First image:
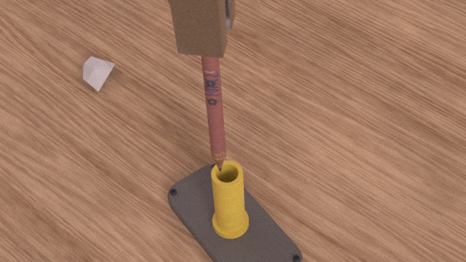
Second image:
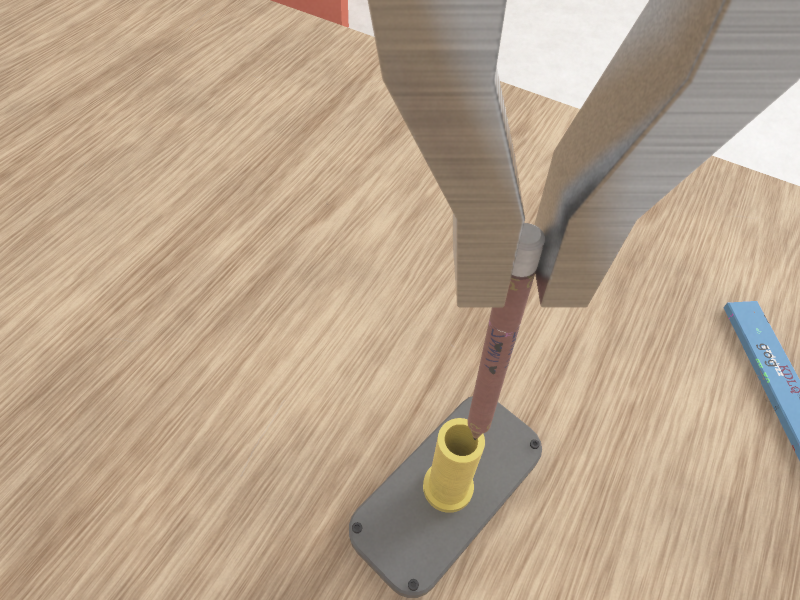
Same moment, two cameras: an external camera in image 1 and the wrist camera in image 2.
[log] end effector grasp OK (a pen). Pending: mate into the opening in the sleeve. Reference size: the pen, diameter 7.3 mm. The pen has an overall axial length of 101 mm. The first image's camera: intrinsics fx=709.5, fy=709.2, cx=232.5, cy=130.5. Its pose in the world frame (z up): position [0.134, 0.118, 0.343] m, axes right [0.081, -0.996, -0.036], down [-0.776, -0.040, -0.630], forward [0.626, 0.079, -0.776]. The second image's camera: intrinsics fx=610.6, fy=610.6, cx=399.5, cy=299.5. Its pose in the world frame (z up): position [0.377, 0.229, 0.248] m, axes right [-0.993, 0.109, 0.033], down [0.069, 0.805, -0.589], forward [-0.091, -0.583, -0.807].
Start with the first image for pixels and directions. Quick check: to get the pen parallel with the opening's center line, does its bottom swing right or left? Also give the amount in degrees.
0 degrees

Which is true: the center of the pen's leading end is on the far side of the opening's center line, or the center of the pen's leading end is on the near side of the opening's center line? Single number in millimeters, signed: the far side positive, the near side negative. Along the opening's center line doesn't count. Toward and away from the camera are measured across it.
-2.8

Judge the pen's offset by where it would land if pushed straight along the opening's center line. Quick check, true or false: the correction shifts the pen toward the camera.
False

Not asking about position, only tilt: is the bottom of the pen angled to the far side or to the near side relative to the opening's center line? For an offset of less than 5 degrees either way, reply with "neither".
neither

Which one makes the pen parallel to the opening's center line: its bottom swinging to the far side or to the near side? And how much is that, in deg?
2 degrees to the far side

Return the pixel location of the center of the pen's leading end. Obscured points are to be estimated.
(220, 170)

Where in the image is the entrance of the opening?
(227, 173)

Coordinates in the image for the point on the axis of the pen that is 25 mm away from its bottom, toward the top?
(217, 137)

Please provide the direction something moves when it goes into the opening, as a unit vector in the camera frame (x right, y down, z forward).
[0.04, 0.63, 0.78]

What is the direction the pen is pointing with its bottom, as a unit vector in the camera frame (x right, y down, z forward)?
[0.04, 0.66, 0.75]

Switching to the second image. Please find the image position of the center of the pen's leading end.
(475, 439)

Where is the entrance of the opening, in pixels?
(461, 439)

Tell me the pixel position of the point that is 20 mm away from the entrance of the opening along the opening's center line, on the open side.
(468, 414)

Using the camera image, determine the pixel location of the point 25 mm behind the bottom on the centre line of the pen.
(483, 405)

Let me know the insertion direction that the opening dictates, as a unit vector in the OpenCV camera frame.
[-0.03, 0.59, 0.81]

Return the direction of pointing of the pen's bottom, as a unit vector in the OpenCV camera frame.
[0.00, 0.58, 0.81]

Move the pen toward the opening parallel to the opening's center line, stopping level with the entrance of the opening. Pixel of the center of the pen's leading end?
(472, 446)

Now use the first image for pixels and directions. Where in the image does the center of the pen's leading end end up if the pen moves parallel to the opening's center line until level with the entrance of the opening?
(220, 178)
